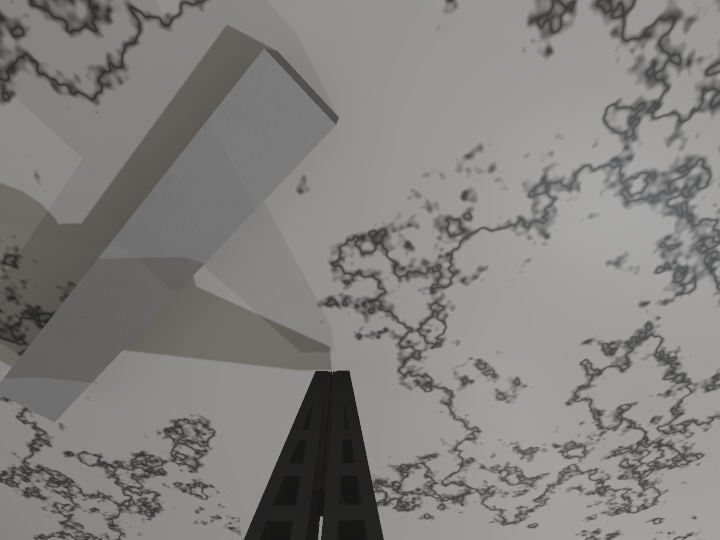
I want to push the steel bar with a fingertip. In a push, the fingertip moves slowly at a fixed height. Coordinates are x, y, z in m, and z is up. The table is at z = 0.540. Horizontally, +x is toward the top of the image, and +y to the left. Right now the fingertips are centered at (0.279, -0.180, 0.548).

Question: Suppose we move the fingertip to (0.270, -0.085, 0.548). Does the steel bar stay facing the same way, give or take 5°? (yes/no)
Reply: no

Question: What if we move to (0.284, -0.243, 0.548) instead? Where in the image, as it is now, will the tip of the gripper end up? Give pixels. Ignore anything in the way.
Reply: (549, 370)
